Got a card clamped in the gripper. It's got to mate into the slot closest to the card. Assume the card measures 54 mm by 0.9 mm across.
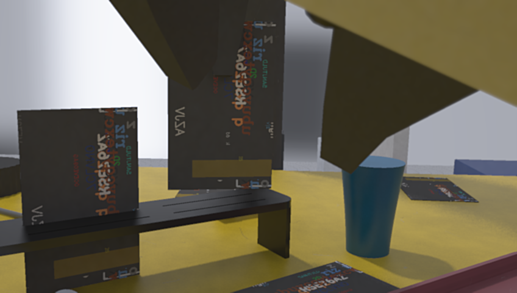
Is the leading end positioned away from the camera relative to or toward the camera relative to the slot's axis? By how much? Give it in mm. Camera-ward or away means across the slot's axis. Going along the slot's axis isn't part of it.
1.3 mm away

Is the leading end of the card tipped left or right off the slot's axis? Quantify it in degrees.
0 degrees

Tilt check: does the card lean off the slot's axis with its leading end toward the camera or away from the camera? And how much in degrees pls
1 degree toward

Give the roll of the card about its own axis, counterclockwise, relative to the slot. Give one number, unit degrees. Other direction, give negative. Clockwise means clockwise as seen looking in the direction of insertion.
-24

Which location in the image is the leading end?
x=220, y=189

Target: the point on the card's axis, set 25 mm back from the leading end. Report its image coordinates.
x=220, y=141

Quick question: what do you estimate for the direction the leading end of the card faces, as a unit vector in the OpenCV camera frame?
[-0.02, 0.99, 0.15]

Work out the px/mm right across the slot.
1.9

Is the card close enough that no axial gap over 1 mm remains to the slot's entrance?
no

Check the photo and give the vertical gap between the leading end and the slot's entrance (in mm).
8.5

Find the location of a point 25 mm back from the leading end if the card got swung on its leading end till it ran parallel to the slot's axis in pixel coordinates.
x=220, y=141

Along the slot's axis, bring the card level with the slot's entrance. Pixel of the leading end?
x=220, y=205

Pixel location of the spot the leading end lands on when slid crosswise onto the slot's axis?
x=222, y=189

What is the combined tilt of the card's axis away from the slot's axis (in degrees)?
1
